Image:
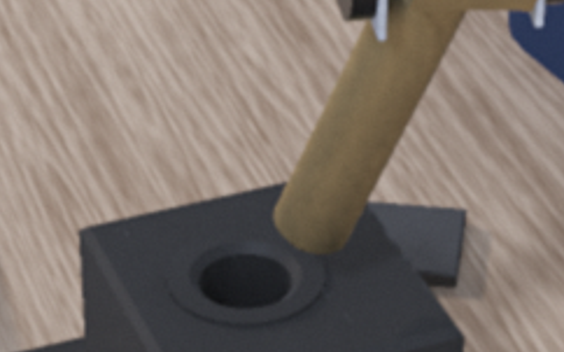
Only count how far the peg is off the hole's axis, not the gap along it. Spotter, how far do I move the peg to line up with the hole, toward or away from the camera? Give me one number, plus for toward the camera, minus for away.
-2 mm

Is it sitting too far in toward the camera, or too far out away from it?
Too far in toward the camera

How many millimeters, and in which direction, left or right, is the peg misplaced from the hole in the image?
11 mm, right

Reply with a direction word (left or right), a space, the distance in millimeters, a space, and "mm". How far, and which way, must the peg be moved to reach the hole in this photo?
left 11 mm

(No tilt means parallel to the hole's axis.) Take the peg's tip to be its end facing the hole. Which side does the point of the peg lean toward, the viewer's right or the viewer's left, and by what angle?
The viewer's left, 19°

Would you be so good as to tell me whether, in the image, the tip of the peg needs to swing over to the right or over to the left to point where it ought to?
It needs to swing 19° over to the right.

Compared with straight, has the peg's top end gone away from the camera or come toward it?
Toward

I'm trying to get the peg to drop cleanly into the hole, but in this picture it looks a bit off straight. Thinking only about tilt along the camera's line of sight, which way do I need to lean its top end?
Away from the camera
